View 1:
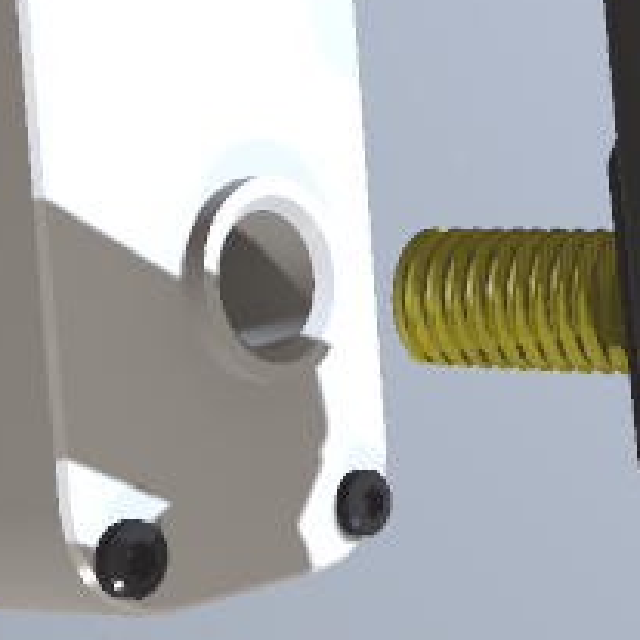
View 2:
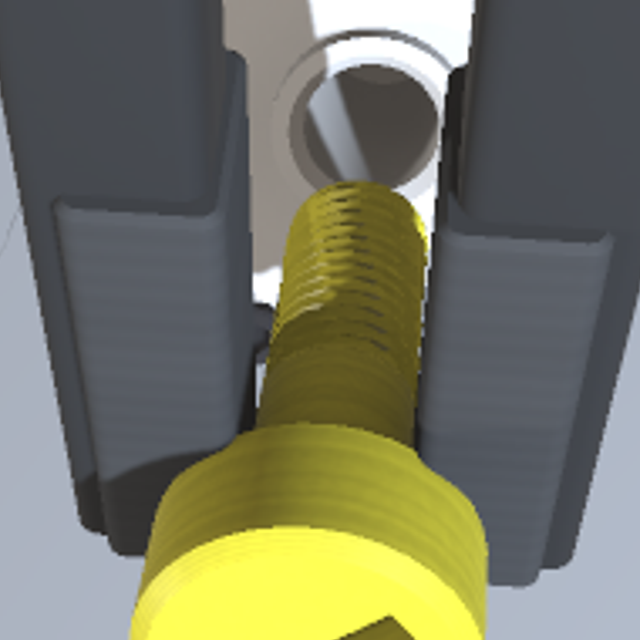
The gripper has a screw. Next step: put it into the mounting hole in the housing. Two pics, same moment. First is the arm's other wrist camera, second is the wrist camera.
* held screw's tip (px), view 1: (427, 296)
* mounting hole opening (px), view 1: (278, 279)
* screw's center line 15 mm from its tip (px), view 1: (585, 300)
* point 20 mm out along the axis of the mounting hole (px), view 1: (466, 266)
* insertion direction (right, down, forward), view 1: [-0.89, 0.04, 0.46]
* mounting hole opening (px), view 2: (370, 134)
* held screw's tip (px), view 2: (358, 238)
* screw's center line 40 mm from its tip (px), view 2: (319, 554)
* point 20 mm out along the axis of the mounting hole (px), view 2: (359, 232)
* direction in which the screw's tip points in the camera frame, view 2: [0.10, -0.65, 0.75]
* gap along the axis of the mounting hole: 14.0 mm
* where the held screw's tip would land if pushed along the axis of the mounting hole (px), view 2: (366, 169)
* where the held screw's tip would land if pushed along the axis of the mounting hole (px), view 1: (300, 303)
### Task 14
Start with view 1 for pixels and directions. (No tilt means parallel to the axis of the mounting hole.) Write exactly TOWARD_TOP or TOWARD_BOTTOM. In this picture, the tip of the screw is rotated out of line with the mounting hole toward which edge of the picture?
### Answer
TOWARD_TOP
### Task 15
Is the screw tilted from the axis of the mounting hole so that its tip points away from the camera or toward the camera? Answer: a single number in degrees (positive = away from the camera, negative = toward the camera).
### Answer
-4.7
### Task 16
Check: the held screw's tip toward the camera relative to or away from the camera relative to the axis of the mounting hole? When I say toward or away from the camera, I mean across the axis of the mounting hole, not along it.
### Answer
away
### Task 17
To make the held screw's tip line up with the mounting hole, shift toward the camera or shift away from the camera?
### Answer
toward
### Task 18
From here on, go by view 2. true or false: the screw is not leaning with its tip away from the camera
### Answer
true
